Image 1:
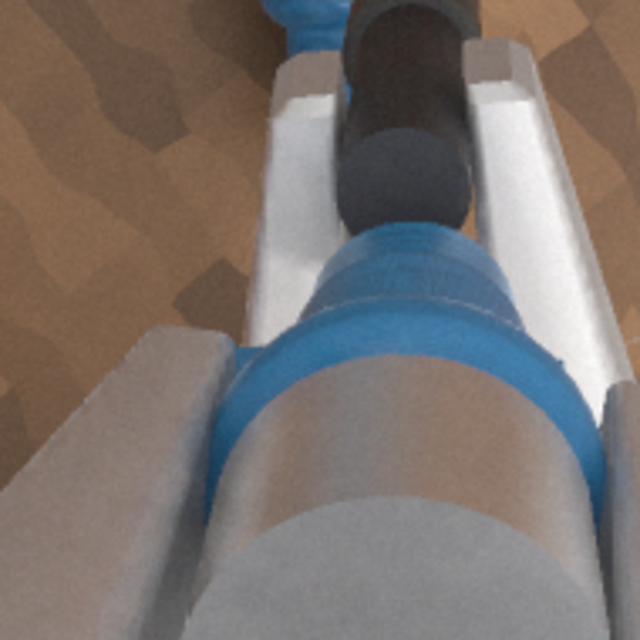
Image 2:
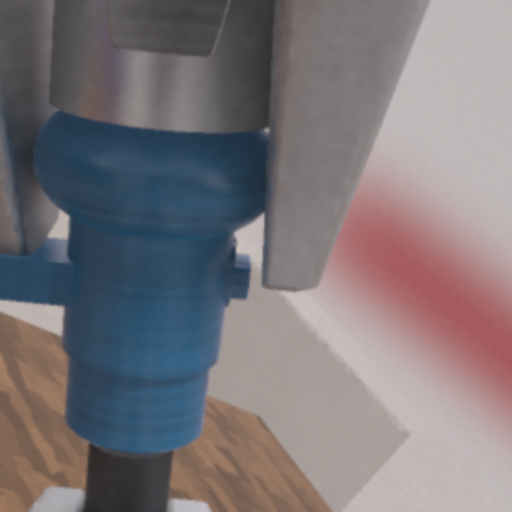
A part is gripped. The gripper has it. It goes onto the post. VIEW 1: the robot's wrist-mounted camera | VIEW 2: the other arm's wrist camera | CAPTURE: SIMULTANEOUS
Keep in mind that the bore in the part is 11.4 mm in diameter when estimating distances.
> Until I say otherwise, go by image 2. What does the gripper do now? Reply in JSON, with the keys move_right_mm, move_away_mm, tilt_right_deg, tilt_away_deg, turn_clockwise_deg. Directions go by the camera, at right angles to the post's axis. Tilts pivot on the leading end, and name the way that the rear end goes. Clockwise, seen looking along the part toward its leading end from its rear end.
{"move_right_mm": 0.0, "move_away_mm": 8.0, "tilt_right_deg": 0, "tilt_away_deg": 0, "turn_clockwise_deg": 0}
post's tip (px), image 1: (403, 193)
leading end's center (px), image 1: (412, 319)
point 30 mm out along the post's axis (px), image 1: (393, 336)
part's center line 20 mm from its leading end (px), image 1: (407, 429)
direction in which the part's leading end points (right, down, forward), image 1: [0.03, -0.30, 0.96]
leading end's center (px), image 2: (133, 422)
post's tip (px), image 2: (132, 438)
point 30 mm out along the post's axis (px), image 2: (154, 197)
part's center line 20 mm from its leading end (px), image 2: (149, 251)
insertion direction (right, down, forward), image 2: [-0.09, 0.91, 0.41]
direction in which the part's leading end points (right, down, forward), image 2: [-0.09, 0.91, 0.41]
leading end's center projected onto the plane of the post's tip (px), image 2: (129, 469)
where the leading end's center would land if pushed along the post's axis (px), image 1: (413, 291)
